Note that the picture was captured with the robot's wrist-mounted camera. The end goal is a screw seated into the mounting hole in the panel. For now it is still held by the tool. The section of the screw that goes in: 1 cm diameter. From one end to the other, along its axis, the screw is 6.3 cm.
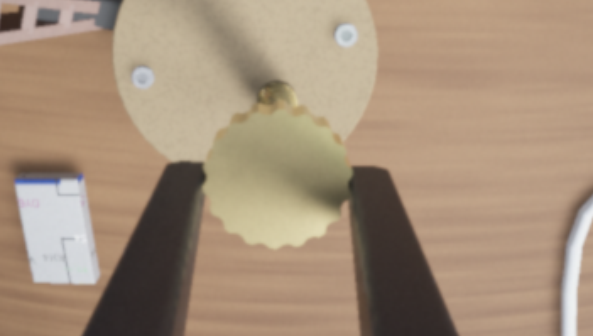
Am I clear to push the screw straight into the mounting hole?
Yes. It's lined up and straight, so guide it straight in.
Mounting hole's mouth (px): (277, 99)
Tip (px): (277, 100)
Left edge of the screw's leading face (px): (258, 100)
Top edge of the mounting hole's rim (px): (277, 80)
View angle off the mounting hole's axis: 12 degrees
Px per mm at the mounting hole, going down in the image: 3.8
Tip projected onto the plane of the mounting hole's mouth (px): (277, 99)
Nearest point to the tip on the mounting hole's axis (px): (277, 100)
